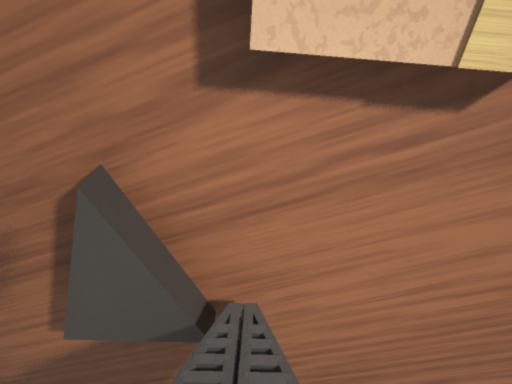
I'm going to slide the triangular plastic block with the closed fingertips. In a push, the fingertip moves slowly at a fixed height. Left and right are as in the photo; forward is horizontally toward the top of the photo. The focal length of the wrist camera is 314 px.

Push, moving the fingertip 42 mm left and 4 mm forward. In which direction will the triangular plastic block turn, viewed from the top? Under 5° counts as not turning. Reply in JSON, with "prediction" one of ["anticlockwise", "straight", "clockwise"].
{"prediction": "clockwise"}

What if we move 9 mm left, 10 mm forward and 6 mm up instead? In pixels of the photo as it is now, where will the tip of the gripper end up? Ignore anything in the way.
(218, 305)

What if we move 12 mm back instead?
(243, 329)
